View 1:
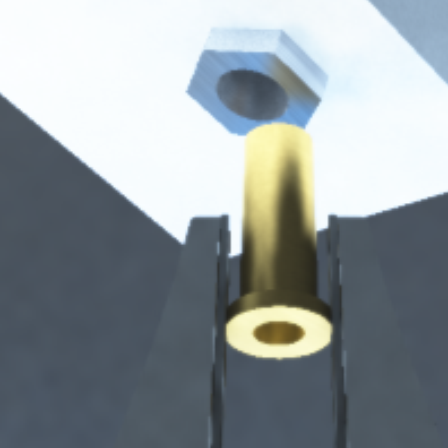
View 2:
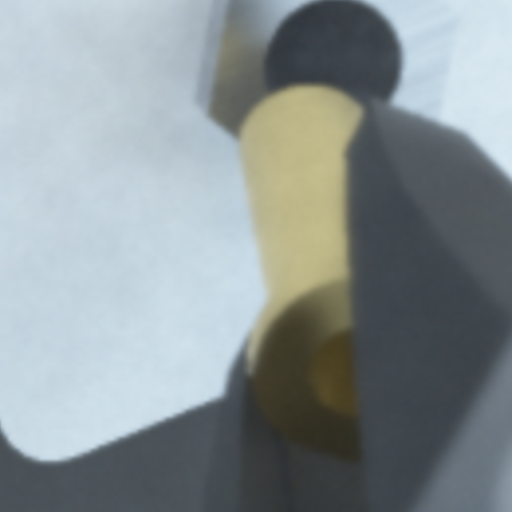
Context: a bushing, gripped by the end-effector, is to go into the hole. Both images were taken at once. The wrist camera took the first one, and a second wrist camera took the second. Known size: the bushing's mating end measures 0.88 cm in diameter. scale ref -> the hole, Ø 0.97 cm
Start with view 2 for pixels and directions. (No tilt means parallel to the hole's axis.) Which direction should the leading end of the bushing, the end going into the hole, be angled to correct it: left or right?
left

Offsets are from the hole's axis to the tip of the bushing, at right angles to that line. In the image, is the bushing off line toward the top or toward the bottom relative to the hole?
Toward the bottom

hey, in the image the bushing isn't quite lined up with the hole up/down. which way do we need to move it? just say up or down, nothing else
up
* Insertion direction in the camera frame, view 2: [-0.13, -0.16, 0.98]
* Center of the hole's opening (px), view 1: (252, 95)
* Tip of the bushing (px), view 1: (278, 144)
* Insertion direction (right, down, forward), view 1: [0.25, -0.68, 0.69]
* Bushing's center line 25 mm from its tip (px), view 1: (278, 333)
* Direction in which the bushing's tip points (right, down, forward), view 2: [0.00, -0.37, 0.93]

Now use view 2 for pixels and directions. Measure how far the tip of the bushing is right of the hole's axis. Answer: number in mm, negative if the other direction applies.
-3

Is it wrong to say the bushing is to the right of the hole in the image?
Yes
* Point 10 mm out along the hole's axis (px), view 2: (377, 102)
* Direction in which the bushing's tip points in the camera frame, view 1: [0.00, -0.73, 0.69]
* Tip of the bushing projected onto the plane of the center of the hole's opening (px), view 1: (289, 111)
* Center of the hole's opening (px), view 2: (333, 65)
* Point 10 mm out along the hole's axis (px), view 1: (230, 156)
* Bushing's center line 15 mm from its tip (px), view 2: (337, 270)
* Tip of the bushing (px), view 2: (306, 147)

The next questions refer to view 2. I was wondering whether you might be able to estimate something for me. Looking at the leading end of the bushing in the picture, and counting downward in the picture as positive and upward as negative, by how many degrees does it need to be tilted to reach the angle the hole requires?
+12°

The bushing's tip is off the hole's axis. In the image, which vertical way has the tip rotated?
Up
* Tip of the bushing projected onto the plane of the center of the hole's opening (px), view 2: (285, 124)

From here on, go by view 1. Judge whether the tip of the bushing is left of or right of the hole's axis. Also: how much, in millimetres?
Right, 5 mm

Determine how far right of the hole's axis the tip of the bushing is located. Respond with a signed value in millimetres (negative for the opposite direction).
5
